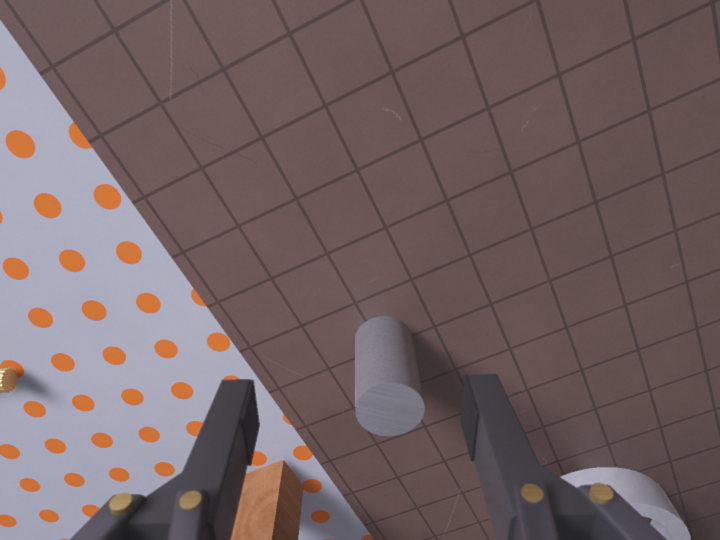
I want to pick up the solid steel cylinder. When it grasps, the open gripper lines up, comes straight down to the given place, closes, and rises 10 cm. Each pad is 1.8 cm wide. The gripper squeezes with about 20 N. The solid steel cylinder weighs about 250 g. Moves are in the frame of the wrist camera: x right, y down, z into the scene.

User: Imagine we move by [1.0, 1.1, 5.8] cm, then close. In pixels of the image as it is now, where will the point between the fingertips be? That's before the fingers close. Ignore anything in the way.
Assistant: [383, 393]

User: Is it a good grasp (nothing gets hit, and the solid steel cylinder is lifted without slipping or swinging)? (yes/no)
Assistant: yes
